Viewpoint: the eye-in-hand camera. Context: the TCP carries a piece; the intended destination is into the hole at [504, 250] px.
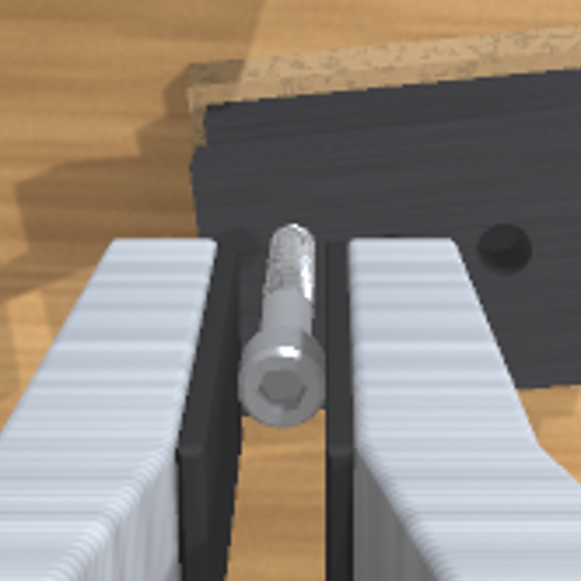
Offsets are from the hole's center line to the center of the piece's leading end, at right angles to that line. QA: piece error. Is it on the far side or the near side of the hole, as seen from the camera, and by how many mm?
Near side, 6 mm

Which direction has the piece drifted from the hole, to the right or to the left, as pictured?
It has drifted to the left.

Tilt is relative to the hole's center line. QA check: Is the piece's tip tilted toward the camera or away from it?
The tip is tilted 1.5° toward the camera.

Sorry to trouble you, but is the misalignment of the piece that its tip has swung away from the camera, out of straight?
No

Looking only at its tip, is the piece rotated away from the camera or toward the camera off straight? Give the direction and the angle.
Toward the camera, 1.5°
